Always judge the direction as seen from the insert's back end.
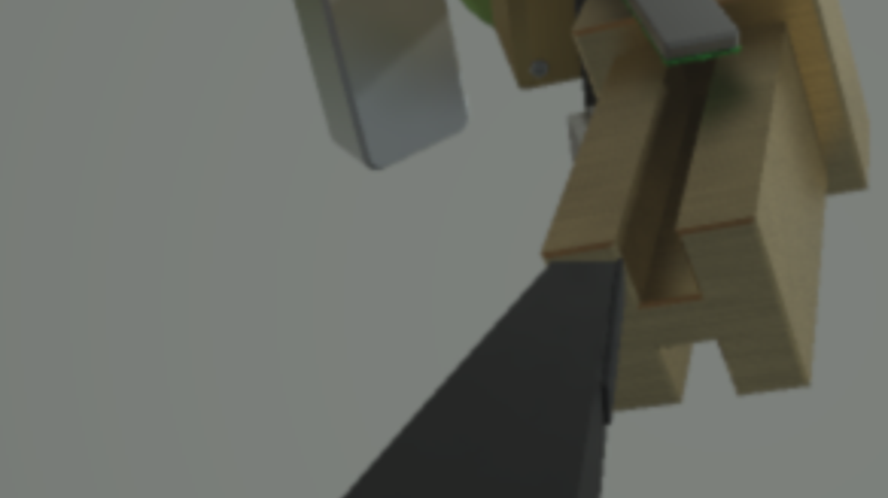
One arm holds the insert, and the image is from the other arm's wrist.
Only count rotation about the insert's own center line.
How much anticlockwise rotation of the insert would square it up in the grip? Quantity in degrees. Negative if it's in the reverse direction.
+15
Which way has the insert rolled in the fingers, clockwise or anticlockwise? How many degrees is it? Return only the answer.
15° clockwise
